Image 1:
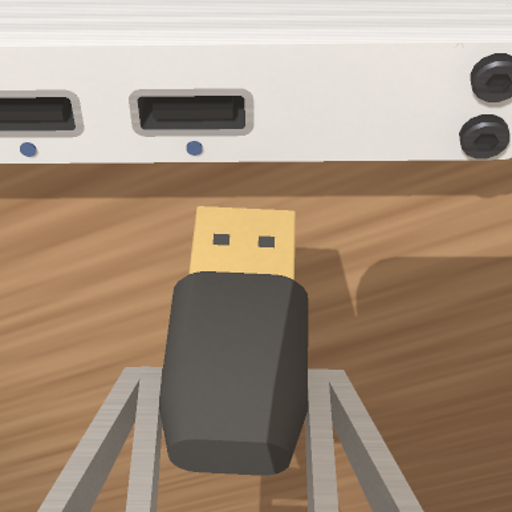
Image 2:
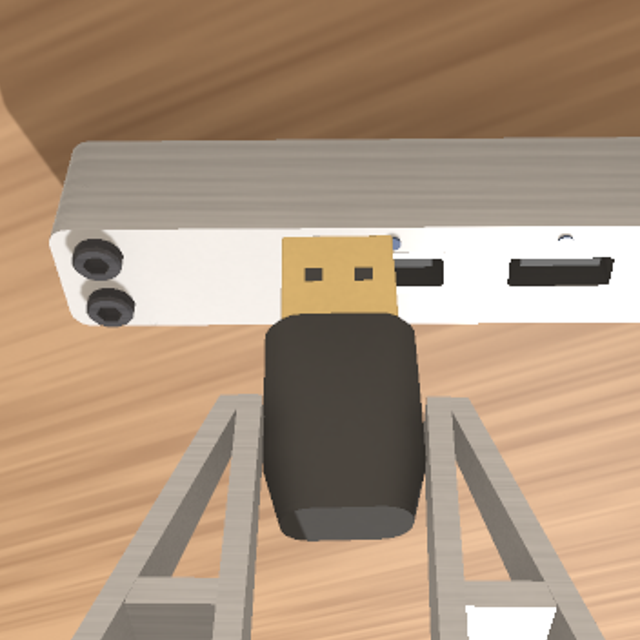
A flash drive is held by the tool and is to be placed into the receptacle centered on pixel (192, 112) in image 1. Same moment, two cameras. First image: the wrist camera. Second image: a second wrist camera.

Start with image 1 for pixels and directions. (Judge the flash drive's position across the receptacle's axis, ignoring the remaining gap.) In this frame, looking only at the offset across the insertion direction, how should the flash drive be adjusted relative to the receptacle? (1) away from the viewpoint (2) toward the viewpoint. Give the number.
2
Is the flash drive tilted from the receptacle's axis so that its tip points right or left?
Right
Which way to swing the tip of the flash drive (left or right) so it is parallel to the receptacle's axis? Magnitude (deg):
3° left
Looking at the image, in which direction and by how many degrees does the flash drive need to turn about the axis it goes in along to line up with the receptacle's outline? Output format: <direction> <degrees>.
counterclockwise 2
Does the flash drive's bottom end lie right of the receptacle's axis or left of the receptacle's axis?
Right
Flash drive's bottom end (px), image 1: (245, 220)
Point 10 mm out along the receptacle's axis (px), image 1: (188, 170)
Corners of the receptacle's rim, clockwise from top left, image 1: (136, 96), (244, 95), (245, 129), (141, 129)
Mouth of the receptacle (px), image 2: (392, 273)
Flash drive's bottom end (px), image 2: (336, 248)
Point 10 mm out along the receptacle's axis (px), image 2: (393, 337)
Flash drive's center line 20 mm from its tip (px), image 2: (342, 399)
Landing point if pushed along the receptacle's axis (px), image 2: (337, 206)
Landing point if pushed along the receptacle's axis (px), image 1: (246, 182)
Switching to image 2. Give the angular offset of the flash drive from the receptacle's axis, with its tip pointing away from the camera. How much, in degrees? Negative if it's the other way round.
-1
